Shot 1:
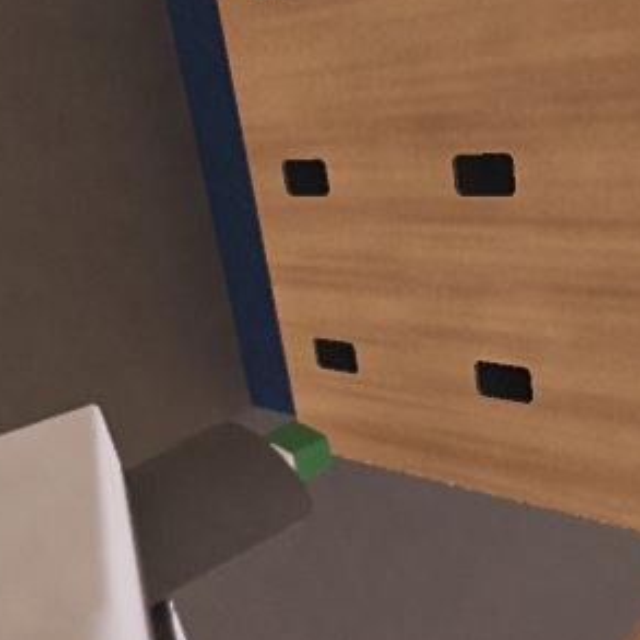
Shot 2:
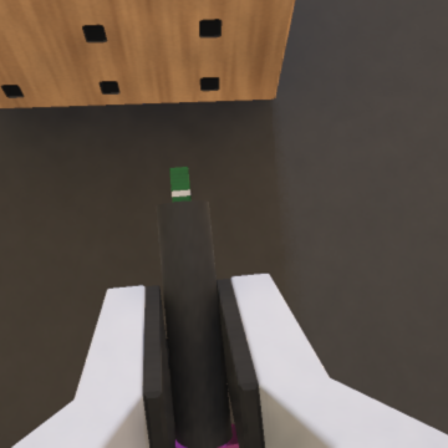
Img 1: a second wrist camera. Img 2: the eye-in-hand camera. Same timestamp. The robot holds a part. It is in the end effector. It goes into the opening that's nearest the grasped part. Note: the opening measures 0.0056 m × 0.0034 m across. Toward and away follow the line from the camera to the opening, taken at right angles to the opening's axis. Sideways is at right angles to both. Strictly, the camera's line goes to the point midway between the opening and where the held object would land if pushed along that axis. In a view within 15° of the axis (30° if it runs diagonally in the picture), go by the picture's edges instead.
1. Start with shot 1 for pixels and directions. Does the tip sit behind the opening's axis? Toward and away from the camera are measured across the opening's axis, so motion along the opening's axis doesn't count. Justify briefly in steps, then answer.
Shot 1: tip at x=313, y=441, opening at x=503, y=381
Shot 2: tip at x=179, y=169, opening at x=210, y=28
Let g be the gap along the axis, d the offset away from shot 1's camera, and s the offset downward in shot 1
s ≈ -5.1 mm
In shot 1 it looks 14.6 mm out along the axis: 0.67 g + 0.74 d + 0.02 s = 14.6
In shot 2 it looks -6.0 mm across the axis (right is positive): 0.57 d + 0.82 s = -6.0
Solving: g = 25.5 mm, d = -3.2 mm
Answer: no
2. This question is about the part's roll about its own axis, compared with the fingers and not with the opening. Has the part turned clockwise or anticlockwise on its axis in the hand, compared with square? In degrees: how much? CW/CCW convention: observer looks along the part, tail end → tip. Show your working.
Across its tip, its midline runs from x=309, y=426 to x=317, y=455
Square in the fingers, that would run from x=310, y=426 to x=317, y=455
So it's rolled about 1° anticlockwise
Answer: anticlockwise, 1 degree
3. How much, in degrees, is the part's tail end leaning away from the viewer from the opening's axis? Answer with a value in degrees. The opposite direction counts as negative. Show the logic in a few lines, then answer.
If it were straight, the part would be seen about 52° from end-on
It's seen about 65° from end-on
Its tail end leans 65 - 52 = 13° away from the viewer, so its tip points toward the viewer
Answer: 13
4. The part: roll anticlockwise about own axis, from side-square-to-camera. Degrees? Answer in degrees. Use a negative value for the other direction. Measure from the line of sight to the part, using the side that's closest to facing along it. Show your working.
Across its tip, its midline runs from x=309, y=426 to x=317, y=455
Square to the camera, that would run from x=305, y=426 to x=321, y=456
So it's rolled about 32° clockwise
Answer: -32
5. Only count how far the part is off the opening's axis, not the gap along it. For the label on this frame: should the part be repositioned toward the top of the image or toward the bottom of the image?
Bottom
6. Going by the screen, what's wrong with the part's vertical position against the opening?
It's high
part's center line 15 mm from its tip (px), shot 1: x=161, y=521
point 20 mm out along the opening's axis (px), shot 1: x=369, y=474
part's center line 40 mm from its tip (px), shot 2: x=204, y=445
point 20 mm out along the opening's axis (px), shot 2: x=215, y=135
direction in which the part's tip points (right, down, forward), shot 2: [-0.07, -0.97, 0.23]
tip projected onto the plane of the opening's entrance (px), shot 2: x=175, y=31
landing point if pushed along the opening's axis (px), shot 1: x=494, y=324
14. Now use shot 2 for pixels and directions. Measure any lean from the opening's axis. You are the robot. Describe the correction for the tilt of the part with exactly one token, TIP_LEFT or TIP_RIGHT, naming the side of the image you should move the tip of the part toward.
TIP_RIGHT
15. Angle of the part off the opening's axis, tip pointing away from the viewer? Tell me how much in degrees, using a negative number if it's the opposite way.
-14
